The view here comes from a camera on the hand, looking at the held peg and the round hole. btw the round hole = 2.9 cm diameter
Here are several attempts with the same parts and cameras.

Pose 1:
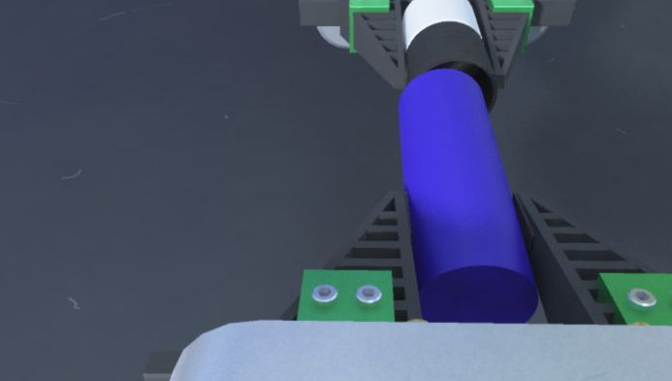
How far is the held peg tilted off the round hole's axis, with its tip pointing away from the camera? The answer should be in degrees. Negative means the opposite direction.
0
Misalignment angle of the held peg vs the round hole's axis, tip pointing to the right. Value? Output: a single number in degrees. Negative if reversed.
0
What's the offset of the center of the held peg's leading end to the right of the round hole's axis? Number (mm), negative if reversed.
-4.6
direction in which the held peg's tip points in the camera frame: [0.03, -0.67, 0.74]

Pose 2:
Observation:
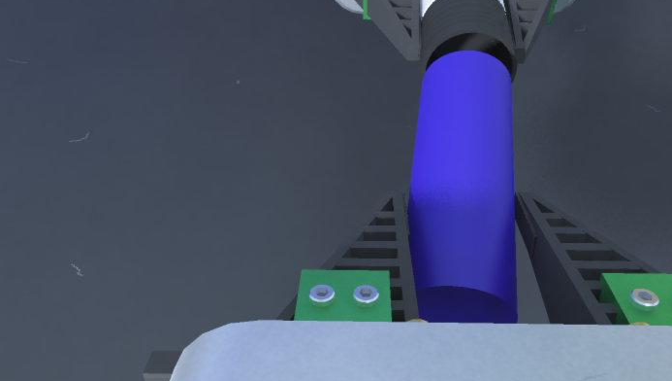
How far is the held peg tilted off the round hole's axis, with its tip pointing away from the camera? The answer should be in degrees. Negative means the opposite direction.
-5
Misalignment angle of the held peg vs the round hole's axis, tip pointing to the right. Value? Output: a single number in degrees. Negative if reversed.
6
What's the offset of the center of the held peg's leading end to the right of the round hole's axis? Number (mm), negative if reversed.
-1.4
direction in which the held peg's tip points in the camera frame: [0.16, -0.78, 0.61]

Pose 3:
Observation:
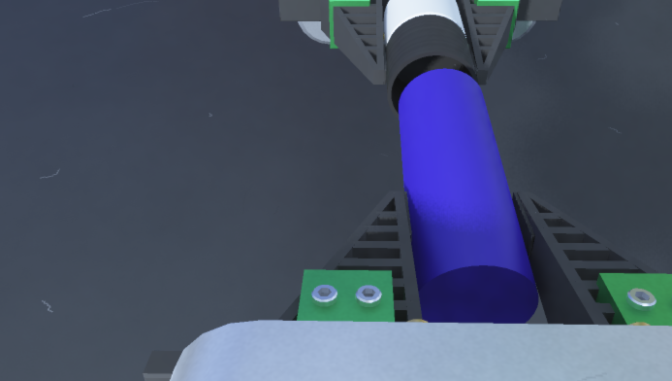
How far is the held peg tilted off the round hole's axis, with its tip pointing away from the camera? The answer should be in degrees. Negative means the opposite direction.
0
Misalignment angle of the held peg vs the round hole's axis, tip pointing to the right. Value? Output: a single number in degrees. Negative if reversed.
0
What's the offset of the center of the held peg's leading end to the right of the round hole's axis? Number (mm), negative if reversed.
1.9
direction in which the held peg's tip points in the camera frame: [0.03, -0.67, 0.74]

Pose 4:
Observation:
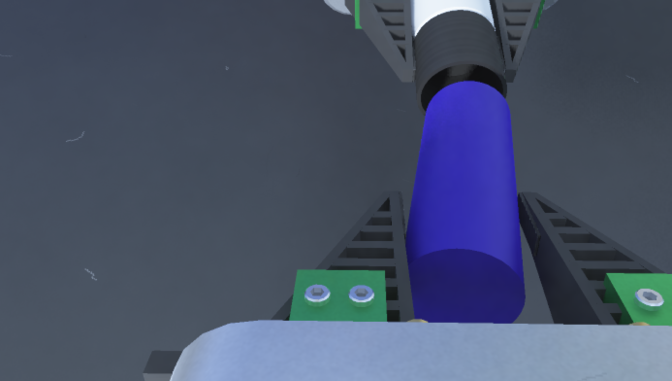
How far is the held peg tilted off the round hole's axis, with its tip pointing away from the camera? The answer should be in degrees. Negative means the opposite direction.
18
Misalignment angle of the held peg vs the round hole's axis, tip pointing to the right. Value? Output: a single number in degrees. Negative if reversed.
5
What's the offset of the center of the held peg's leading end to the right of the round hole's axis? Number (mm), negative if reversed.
0.8
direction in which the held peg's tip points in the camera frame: [0.19, -0.59, 0.78]

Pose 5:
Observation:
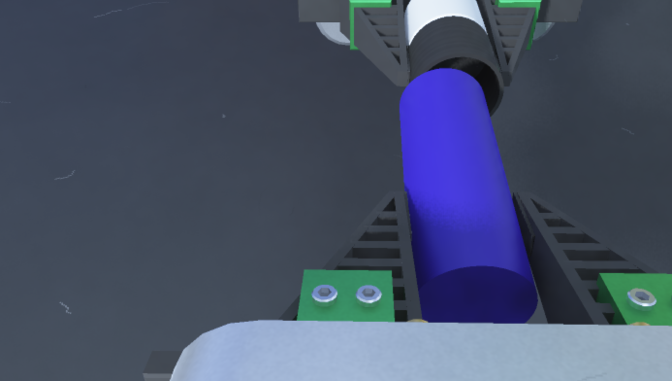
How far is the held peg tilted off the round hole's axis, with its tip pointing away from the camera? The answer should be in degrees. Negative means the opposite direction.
0
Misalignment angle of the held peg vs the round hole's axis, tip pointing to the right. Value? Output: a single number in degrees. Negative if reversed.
0
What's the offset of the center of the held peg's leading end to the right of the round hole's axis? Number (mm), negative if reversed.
-5.9
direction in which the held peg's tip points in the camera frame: [0.03, -0.68, 0.74]

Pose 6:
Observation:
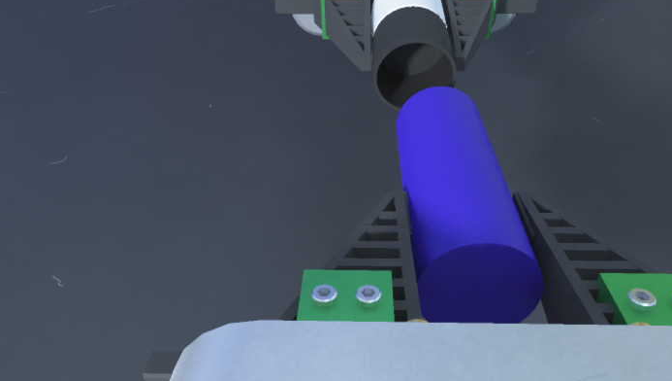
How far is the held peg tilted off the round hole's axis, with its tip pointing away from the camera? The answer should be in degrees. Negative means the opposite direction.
8
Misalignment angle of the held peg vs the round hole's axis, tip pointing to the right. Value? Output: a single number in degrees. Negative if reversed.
-2
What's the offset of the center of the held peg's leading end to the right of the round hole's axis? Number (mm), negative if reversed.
5.8
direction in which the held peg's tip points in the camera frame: [0.02, -0.56, 0.83]

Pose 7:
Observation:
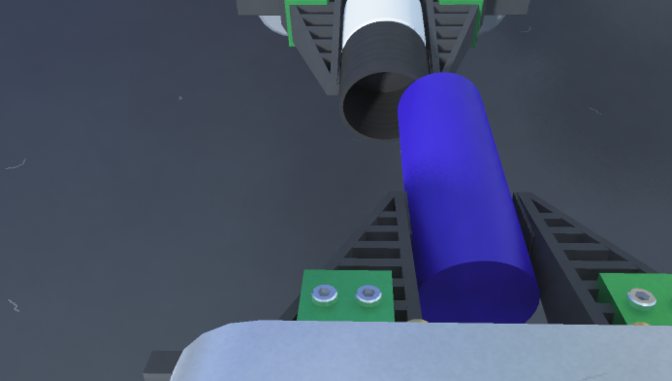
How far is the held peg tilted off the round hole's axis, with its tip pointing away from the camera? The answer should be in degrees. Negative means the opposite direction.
7
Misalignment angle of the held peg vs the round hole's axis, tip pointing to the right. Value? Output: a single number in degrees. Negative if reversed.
-1
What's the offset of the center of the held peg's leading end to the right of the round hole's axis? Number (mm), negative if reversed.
17.9
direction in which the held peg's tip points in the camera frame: [0.02, -0.65, 0.76]

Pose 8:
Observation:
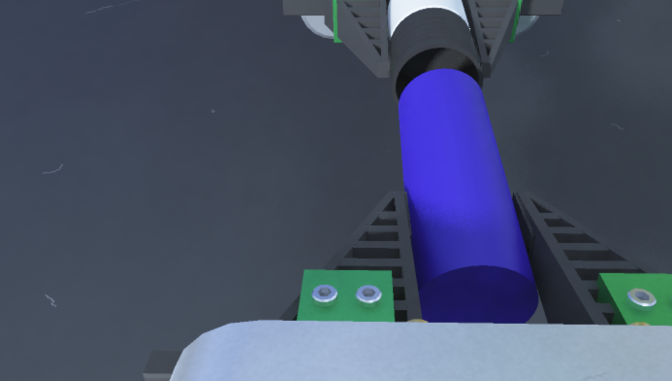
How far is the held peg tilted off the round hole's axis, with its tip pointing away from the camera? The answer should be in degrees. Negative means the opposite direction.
0
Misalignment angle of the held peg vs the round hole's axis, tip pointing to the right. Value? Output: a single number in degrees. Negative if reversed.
0
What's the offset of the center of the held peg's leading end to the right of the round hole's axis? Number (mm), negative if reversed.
0.0
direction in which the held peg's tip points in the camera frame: [0.03, -0.67, 0.74]
